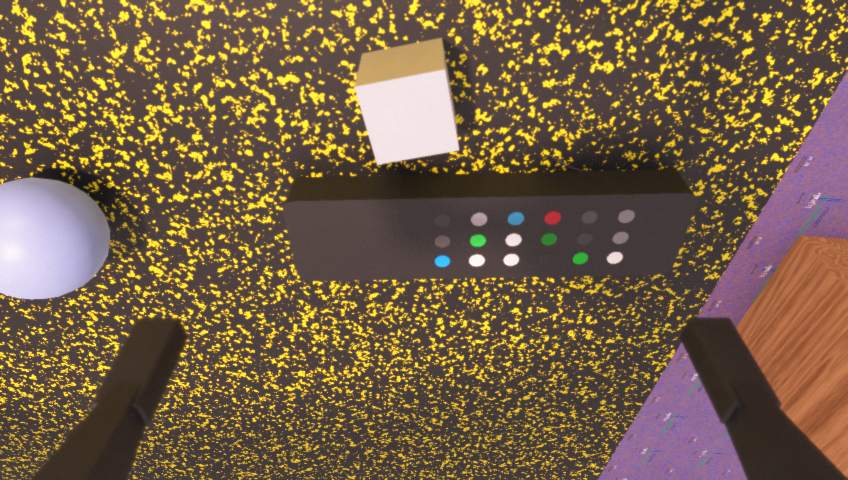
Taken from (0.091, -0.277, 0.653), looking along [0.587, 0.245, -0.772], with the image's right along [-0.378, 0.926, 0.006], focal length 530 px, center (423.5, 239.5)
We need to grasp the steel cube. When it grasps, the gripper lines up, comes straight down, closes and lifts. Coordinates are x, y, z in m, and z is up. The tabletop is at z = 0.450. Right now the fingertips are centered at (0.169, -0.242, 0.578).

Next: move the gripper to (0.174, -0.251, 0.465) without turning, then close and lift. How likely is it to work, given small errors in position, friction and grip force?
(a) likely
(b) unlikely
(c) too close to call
a

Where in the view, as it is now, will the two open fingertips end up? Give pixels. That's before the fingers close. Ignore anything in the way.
(260, 99) and (540, 99)

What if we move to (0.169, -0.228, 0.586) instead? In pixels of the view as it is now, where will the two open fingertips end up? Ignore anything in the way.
(239, 374) and (750, 374)

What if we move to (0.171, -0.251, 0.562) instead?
(168, 269) and (621, 269)

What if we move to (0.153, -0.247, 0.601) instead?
(109, 370) and (779, 369)
